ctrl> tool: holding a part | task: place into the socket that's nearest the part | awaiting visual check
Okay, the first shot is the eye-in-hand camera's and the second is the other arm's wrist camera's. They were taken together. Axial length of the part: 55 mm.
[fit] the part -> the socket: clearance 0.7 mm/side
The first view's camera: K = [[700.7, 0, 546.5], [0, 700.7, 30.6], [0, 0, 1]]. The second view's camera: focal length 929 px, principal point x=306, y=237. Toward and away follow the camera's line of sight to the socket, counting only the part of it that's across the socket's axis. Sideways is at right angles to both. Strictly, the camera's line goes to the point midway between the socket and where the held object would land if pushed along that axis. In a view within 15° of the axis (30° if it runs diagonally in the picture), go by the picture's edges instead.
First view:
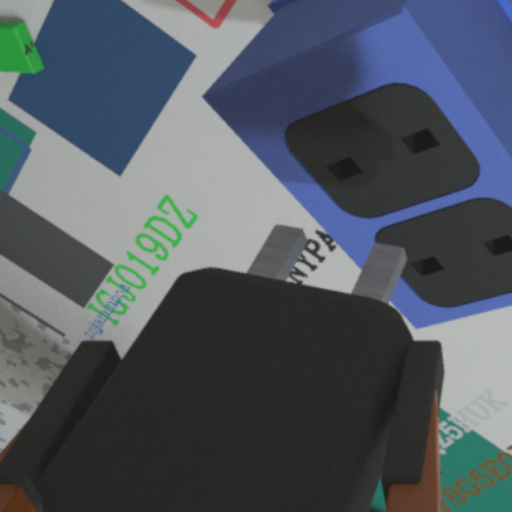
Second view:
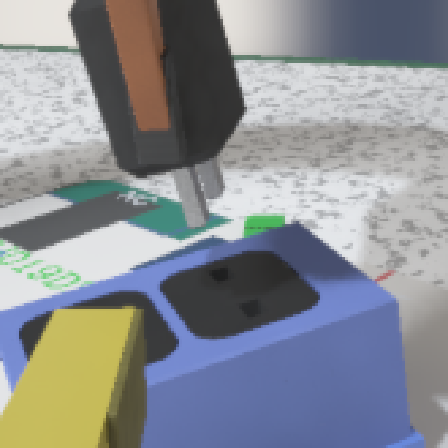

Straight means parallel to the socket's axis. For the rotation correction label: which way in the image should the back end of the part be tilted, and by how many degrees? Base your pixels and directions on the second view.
Right, 6°

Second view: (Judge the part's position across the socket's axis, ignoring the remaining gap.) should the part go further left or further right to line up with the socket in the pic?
further right

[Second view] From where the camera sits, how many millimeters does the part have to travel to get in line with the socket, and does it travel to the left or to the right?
3.2 mm, to the right

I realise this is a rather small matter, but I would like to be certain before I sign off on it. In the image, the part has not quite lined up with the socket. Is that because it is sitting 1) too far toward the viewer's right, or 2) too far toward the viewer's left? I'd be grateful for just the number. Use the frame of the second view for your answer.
2

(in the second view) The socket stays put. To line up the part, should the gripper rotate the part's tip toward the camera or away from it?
Rotate the tip 7° away from the camera.

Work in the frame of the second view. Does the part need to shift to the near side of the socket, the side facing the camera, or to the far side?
near

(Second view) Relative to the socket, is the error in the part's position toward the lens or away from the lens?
Away from the lens

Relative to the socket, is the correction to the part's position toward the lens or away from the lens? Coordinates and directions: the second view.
Toward the lens
